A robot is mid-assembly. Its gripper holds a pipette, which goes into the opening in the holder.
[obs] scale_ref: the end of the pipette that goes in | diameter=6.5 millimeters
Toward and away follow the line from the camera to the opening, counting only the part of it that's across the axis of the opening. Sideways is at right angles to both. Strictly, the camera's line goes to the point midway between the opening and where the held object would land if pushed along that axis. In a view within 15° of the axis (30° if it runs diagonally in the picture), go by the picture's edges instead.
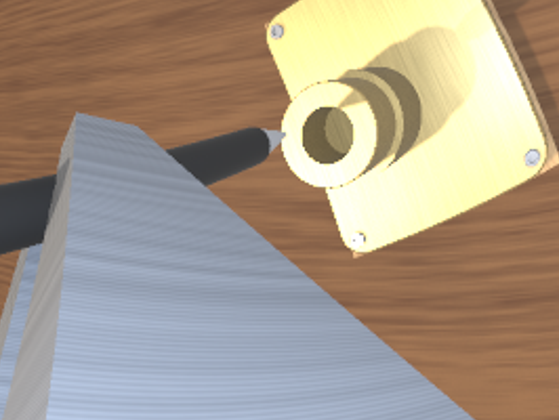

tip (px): (284, 134)
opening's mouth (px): (327, 135)
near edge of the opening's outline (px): (353, 126)
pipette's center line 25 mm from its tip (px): (237, 151)
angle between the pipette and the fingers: 54°
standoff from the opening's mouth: 0.0163 m
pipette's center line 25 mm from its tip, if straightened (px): (227, 149)
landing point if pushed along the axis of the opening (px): (311, 126)
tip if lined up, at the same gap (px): (301, 144)

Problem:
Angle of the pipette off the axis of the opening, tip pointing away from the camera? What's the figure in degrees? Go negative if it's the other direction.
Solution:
4

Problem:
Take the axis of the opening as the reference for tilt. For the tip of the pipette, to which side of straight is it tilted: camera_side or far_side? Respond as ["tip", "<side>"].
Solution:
["tip", "far_side"]

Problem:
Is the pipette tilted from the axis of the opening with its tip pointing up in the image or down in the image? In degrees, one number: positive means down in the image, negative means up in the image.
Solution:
-2

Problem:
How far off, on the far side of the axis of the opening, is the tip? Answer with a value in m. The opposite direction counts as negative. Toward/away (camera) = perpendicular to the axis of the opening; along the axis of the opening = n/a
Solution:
0.0033
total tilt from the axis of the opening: 5°
